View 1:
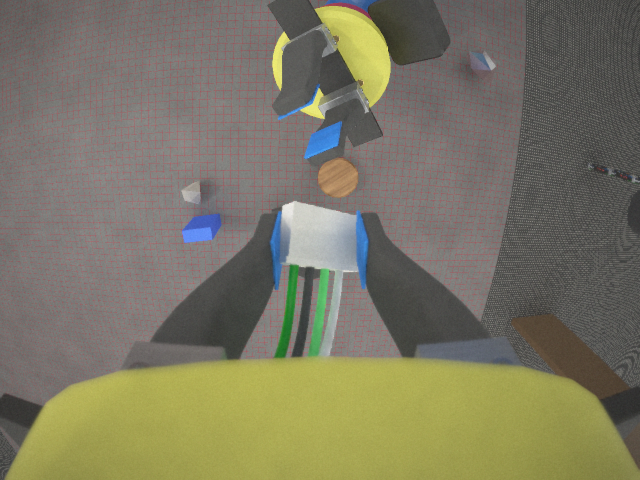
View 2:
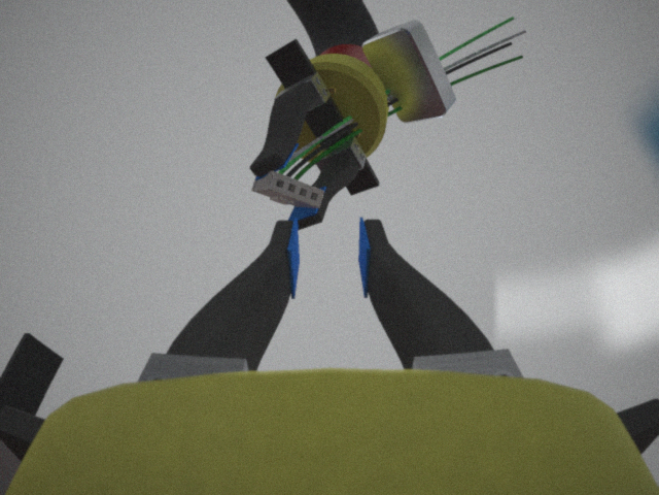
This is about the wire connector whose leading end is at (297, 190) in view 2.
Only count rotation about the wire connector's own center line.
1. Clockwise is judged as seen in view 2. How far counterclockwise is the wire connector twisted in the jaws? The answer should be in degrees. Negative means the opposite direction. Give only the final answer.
32
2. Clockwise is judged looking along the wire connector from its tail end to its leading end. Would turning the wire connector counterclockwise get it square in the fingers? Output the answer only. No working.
Yes
